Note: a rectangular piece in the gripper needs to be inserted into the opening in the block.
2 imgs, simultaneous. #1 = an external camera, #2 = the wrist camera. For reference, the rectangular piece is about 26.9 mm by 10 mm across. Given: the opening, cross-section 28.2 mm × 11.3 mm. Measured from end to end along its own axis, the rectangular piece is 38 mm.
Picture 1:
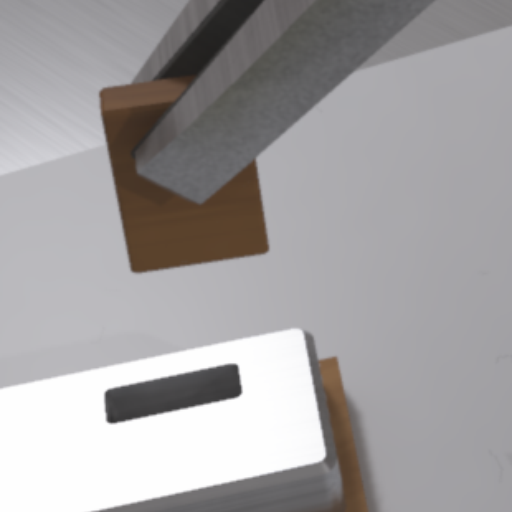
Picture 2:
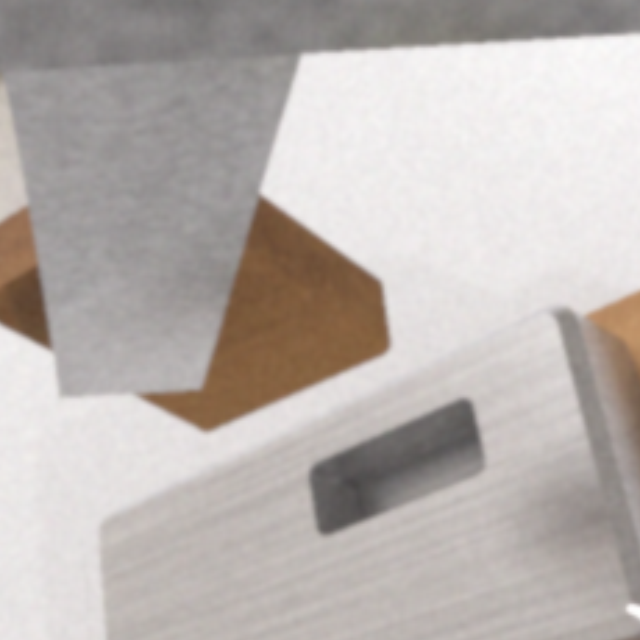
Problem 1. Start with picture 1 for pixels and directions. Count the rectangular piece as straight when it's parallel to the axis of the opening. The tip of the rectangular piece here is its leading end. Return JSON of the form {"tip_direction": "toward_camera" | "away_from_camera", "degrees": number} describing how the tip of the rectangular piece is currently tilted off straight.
{"tip_direction": "toward_camera", "degrees": 5}

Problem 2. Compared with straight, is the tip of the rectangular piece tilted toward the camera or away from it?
The tip is tilted 5° toward the camera.

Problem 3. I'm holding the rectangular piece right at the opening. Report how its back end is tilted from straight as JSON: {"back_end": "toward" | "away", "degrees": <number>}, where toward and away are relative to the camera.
{"back_end": "away", "degrees": 5}

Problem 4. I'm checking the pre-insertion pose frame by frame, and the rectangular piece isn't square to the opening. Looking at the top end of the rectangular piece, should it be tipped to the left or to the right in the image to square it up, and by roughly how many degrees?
To the left, about 4°

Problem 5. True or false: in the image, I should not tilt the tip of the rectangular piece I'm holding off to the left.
True

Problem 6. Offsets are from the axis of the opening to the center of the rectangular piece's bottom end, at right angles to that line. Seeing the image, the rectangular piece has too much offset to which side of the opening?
The right

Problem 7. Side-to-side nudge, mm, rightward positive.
-12.1 mm
